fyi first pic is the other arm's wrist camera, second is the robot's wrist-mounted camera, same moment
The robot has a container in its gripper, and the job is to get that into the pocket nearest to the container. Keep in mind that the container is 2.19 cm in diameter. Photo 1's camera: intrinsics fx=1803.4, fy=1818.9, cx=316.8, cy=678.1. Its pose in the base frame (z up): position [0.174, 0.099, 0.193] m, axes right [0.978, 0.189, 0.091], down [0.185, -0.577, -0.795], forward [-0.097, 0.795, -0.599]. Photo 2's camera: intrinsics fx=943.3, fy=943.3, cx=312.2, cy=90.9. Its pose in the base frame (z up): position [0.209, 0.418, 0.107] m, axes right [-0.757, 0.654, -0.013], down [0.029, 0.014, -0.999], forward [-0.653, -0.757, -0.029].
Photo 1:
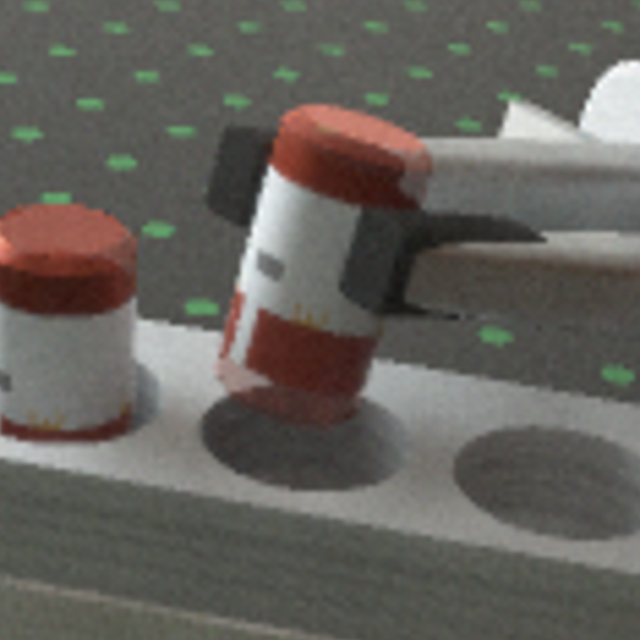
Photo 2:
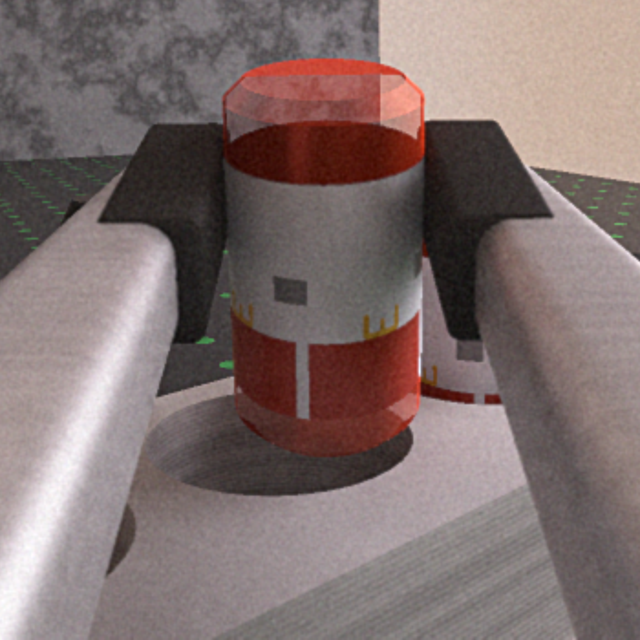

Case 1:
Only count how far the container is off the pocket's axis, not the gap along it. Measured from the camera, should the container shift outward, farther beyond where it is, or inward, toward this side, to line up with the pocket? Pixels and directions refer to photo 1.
Inward
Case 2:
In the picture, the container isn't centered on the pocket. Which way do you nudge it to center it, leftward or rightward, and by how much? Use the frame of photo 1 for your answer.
Rightward, 4 mm
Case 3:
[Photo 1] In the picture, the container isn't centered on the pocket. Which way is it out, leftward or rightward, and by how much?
Leftward, 4 mm
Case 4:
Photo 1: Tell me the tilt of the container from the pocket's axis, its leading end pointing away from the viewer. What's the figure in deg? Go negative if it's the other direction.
-9
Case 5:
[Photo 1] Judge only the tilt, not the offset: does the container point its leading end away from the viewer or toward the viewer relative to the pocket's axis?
toward
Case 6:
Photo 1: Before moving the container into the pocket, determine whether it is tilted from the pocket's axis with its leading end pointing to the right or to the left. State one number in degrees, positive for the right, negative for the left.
-11
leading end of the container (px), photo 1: (283, 401)
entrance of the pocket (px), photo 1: (306, 435)
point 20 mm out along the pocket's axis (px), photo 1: (319, 309)
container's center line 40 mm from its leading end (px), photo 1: (361, 133)
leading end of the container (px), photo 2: (327, 409)
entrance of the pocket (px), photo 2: (280, 435)
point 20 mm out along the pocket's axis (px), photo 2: (277, 268)
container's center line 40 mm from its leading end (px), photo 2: (323, 85)
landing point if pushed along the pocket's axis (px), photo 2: (327, 433)
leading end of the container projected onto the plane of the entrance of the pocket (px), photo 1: (281, 419)
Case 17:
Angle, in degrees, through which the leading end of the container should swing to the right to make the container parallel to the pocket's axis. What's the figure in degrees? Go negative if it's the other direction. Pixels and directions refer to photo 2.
0
